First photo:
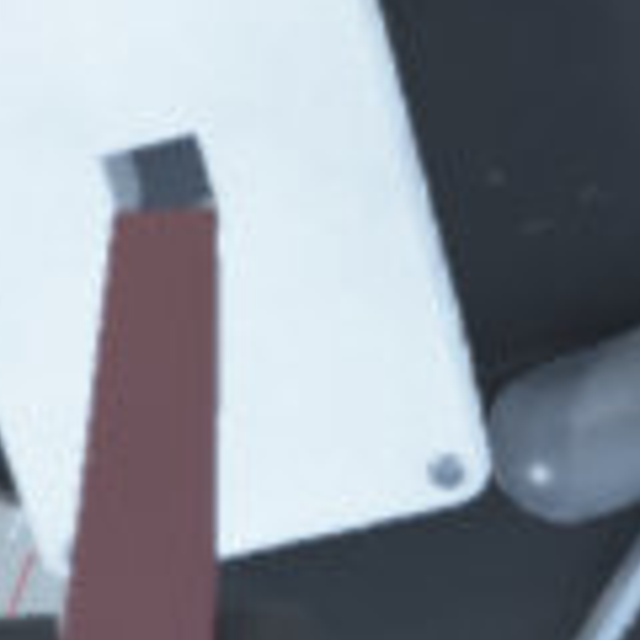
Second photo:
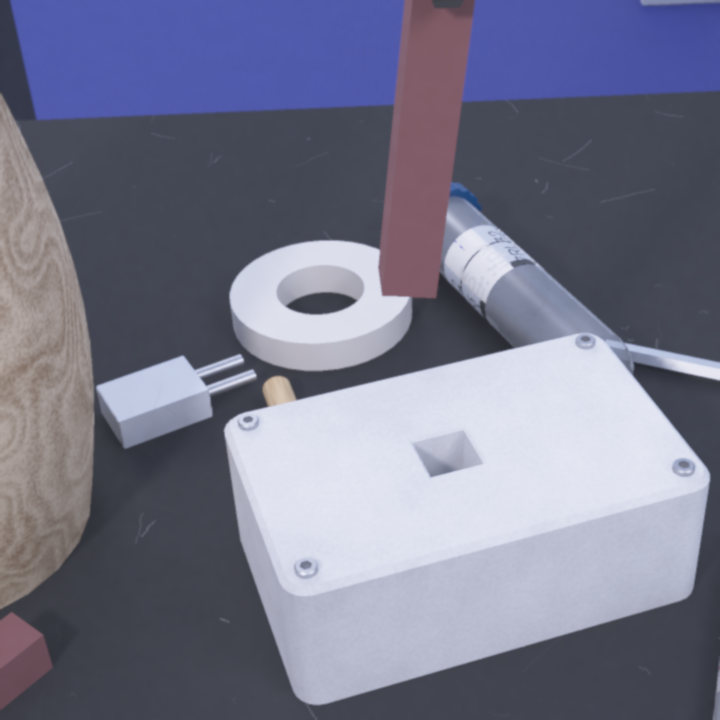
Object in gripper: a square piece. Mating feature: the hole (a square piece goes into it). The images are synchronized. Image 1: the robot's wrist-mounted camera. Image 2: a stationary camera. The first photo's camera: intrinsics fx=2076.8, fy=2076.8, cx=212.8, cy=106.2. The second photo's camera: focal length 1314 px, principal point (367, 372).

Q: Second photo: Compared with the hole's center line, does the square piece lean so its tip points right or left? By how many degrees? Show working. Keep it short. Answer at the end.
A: Tip at (406, 282)
50 mm back along its center line: (434, 36)
If it were straight, that would be at (398, 40)
The difference has a component of 36.7 px right
At about 5.81 px/mm, that's 36.7 / 5.81 = 6.3 mm
Its tail end leans asin(6.3 / 50) = 7° that way, so its tip points left
=> Left, 7°
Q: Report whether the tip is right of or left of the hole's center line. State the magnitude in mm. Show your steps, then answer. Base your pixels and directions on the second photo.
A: Tip at (406, 282), hole at (447, 451)
Gap along the axis ≈ 41.5 mm
Pushed straight in, it lands at (412, 443)
Its miss has a component of 35.2 px left
Scale that way ≈ 4.69 px/mm
Offset = 35.2 / 4.69 = 7.5 mm
=> Left, 7.5 mm
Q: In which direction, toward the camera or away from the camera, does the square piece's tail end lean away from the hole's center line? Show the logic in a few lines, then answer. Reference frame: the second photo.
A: If it were straight, the square piece would be seen about 56° from end-on
It's seen about 58° from end-on
Its tail end leans 58 - 56 = 2° away from the camera, so its tip points toward the camera
=> Away
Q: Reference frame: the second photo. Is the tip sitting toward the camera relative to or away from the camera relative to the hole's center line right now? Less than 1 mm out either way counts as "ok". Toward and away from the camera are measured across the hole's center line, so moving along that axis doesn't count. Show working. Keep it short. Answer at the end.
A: The second photo: tip at (406, 282), hole at (447, 451)
The first photo: tip at (166, 257), hole at (162, 192)
Let g be the gap along the axis, d the offset away from the second photo's camera, and s the offset to the right in the second photo
s ≈ -7.5 mm
In the second photo it looks 32.9 mm out along the axis: 0.75 g + 0.66 d + 0.01 s = 32.9
In the first photo it looks 1.7 mm across the axis (right is positive): 0.99 d + 0.13 s = 1.7
Solving: g = 41.6 mm, d = 2.7 mm
=> Away
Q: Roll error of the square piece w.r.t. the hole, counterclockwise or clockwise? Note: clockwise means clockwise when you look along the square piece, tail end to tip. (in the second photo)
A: Clockwise
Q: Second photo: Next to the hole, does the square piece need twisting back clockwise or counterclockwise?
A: counterclockwise
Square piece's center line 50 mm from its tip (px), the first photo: (147, 563)
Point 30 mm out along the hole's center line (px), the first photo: (143, 283)
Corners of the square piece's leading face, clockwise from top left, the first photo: (111, 210), (218, 208), (221, 302), (116, 304)
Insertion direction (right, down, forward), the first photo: [0.04, -0.28, 0.96]
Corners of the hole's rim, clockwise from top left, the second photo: (411, 440), (463, 427), (484, 462), (430, 475)
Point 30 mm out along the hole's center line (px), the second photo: (445, 337)
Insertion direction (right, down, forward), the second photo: [0.05, 0.79, 0.61]
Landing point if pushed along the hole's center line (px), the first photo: (188, 133)
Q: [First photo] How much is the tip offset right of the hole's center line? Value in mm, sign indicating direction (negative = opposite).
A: 1.8
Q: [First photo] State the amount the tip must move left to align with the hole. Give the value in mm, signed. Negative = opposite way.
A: 1.8
